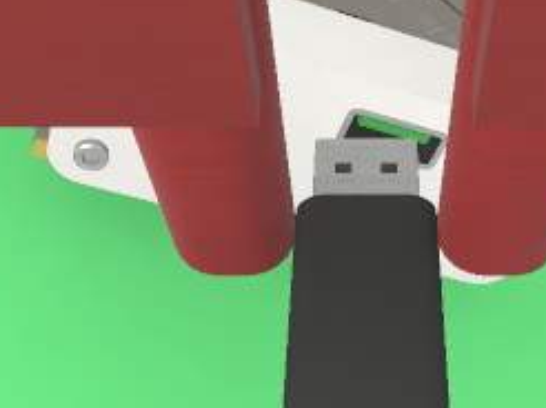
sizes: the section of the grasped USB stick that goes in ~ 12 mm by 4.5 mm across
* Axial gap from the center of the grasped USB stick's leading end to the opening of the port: 10.1 mm
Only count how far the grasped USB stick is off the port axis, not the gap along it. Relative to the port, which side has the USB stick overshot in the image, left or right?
Left
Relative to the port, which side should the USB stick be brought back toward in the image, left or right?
Right
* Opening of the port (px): (392, 139)
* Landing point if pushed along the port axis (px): (360, 102)
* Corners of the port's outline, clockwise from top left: (355, 113), (443, 138), (427, 165), (341, 140)
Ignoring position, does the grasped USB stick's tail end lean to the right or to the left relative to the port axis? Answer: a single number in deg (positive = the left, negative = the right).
4
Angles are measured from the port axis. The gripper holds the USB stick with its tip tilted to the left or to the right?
The tip is tilted to the right.
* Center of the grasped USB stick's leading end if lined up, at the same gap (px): (399, 190)
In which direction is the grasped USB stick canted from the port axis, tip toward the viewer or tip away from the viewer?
Away
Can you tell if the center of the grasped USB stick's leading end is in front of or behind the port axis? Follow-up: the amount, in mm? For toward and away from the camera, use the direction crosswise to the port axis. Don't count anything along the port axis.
In front, 6.6 mm
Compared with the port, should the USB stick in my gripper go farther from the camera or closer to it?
It should go farther from the camera.
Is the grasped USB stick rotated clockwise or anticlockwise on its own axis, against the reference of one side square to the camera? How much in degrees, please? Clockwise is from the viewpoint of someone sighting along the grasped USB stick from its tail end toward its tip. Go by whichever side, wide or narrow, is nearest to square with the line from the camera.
0°
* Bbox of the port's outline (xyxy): [341, 113, 443, 165]
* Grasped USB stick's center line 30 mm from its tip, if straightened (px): (387, 339)
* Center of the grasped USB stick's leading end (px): (366, 152)
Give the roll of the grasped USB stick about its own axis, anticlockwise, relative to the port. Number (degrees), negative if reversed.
23
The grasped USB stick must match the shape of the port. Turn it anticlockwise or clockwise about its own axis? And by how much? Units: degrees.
Clockwise, 23°
